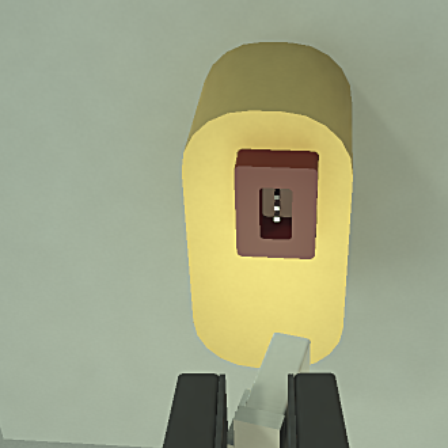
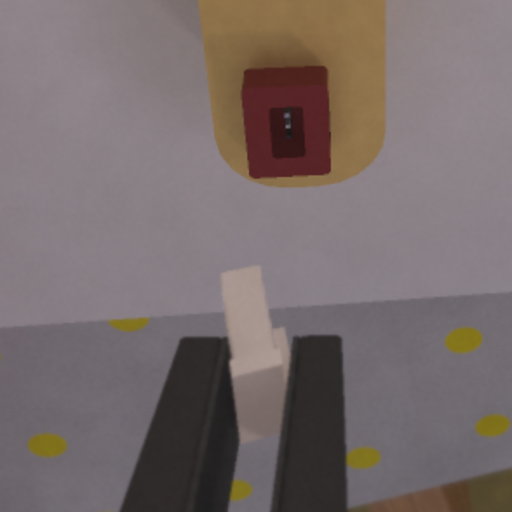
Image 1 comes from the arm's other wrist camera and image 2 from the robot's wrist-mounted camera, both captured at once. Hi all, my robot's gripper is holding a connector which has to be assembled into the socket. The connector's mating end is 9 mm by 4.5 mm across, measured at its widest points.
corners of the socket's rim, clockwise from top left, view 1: (259, 187), (292, 189), (291, 240), (259, 238)
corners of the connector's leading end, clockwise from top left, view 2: (219, 271), (259, 262), (265, 317), (226, 326)
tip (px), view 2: (242, 295)
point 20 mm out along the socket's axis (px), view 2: (281, 234)
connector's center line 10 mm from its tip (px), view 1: (269, 423)
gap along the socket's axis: 29.3 mm
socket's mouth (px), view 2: (287, 133)
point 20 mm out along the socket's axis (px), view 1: (265, 305)
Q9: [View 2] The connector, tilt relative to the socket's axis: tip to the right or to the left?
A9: left
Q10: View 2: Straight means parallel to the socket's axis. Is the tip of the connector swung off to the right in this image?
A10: No.
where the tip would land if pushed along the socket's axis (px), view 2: (259, 132)
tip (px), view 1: (292, 360)
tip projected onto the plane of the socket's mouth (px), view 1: (302, 216)
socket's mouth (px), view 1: (275, 214)
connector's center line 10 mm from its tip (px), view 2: (254, 367)
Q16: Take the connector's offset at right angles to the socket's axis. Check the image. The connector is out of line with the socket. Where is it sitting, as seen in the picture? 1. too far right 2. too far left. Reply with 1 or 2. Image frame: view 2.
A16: 2
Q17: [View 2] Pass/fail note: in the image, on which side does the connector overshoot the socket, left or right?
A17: Left
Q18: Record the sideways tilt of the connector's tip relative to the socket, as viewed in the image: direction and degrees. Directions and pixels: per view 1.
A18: Right, 12°
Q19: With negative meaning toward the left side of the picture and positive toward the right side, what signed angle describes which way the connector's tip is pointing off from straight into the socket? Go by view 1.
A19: +12°
